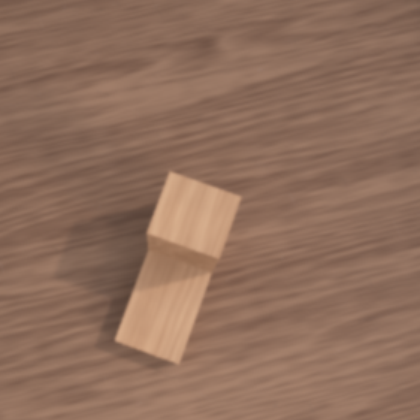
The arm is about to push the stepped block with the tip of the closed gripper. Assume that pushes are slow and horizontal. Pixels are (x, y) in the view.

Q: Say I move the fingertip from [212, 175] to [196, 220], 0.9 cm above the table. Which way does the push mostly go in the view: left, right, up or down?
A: down

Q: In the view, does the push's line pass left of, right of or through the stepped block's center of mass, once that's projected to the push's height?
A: Through it

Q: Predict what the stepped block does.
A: It slides along with almost no turn.
